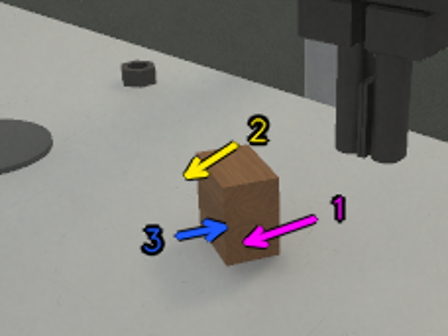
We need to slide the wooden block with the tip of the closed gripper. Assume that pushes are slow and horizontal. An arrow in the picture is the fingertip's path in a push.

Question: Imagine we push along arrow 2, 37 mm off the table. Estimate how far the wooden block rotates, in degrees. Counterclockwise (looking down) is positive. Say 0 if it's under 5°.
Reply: 31
